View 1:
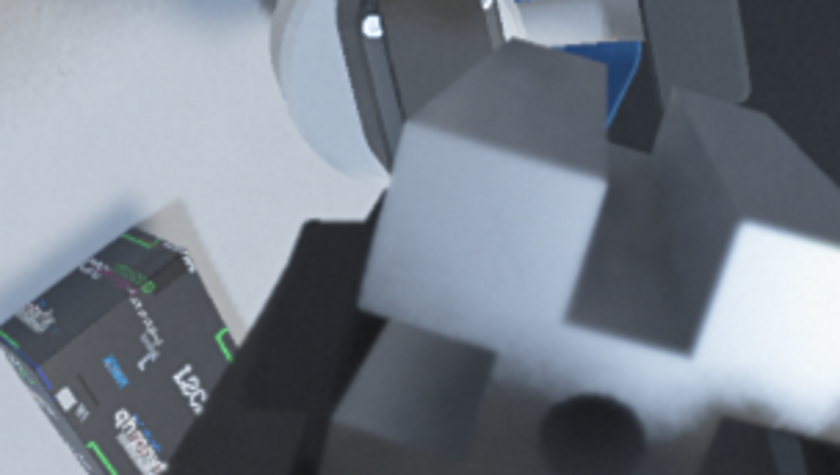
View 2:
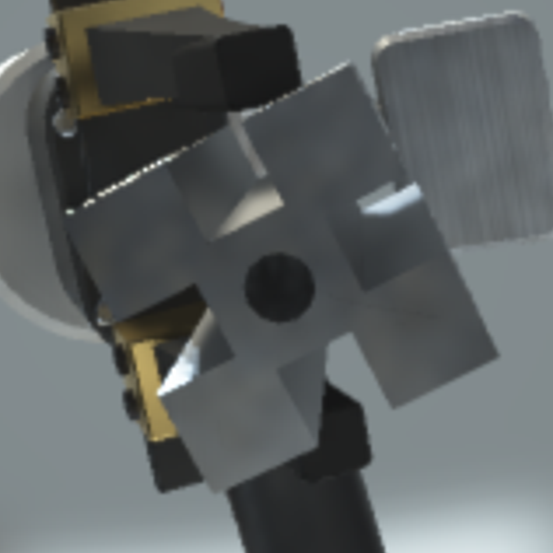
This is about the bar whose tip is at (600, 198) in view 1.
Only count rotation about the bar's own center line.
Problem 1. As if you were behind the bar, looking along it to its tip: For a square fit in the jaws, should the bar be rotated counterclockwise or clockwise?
Counterclockwise
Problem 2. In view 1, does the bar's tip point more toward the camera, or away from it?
Away
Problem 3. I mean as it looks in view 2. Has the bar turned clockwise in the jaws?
No
